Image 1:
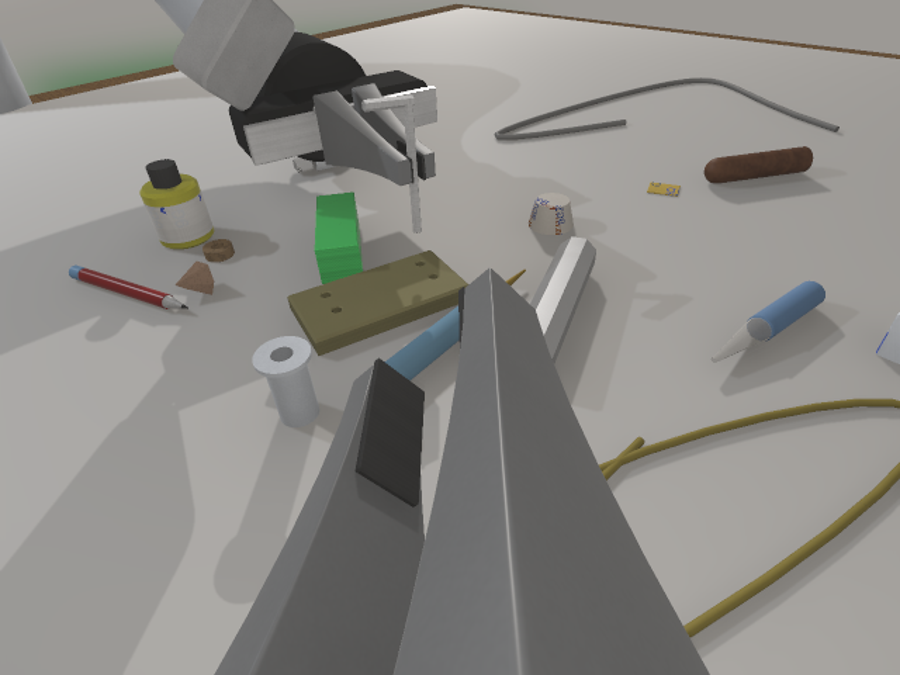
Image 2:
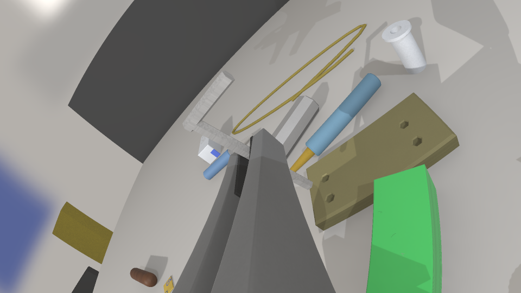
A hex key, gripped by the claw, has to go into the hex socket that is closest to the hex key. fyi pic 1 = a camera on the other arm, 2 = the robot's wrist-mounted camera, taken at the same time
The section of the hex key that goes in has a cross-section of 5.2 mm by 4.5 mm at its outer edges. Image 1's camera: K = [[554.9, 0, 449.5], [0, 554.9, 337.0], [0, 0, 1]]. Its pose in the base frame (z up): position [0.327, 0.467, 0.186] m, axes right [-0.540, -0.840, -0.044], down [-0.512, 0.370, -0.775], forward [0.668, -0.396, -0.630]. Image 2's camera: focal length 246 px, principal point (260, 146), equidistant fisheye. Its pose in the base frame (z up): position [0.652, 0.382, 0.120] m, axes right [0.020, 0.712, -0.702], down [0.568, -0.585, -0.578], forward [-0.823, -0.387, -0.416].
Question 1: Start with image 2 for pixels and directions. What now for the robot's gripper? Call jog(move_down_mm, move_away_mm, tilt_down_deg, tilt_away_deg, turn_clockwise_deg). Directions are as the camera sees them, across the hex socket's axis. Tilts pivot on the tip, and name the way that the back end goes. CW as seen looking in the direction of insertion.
jog(-1.8, 1.6, -8, 5, 2)
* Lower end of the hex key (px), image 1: (417, 231)
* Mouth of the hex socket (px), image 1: (420, 263)
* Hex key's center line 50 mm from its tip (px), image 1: (410, 134)
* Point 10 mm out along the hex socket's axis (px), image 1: (419, 247)
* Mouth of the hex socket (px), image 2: (329, 197)
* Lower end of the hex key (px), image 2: (309, 185)
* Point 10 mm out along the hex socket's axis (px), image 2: (319, 189)
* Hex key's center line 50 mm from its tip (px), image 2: (225, 140)
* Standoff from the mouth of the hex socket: 18.1 mm
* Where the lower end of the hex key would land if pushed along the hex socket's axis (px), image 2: (329, 201)
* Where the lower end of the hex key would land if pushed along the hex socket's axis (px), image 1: (420, 260)
